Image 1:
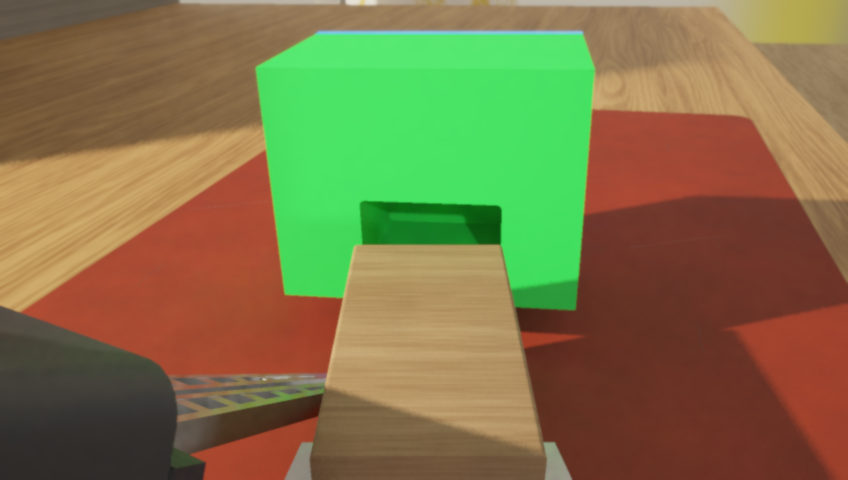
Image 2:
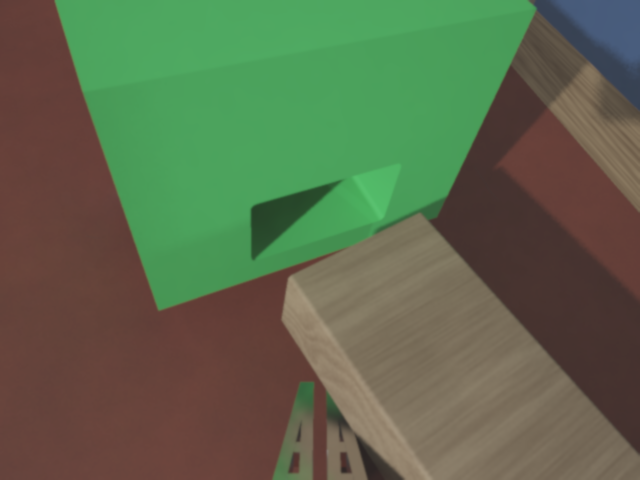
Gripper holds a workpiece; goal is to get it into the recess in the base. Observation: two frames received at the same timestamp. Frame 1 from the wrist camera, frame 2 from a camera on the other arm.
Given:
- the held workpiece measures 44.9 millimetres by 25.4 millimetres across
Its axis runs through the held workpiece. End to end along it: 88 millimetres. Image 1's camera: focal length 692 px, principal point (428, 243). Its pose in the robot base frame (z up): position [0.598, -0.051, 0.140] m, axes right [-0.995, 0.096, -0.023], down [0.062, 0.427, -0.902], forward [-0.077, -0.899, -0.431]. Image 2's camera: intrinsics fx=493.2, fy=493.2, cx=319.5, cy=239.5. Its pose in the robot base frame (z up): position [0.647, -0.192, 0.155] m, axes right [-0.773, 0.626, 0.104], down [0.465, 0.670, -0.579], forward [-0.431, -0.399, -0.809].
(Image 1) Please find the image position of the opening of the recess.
(430, 240)
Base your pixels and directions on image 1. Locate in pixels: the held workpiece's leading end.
(428, 281)
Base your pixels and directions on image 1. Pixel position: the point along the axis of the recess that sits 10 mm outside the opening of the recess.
(425, 254)
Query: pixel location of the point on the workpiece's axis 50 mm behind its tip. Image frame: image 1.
(428, 383)
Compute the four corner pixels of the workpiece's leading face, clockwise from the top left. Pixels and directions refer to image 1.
(353, 244), (502, 244), (498, 316), (357, 316)
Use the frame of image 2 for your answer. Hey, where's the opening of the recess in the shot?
(325, 213)
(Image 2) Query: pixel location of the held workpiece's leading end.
(351, 266)
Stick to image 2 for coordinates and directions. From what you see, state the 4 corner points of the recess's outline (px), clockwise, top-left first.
(250, 205), (402, 162), (383, 219), (251, 261)
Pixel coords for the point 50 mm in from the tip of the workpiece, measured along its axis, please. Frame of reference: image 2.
(468, 419)
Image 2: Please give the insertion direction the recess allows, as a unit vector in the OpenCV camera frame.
[-0.42, -0.76, 0.49]
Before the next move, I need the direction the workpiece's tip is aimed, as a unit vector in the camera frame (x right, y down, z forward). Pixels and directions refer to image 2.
[-0.55, -0.72, 0.42]
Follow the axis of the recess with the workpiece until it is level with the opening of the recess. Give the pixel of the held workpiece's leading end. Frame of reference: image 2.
(327, 224)
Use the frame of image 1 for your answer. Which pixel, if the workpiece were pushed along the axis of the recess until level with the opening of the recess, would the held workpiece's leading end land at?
(435, 258)
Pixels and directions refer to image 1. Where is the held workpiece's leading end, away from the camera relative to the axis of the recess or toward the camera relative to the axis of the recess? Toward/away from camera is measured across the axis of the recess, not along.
Away
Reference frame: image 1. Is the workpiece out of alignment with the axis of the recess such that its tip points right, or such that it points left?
Left
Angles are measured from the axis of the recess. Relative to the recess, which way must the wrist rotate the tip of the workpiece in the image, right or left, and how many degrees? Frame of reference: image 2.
Right, 7 degrees
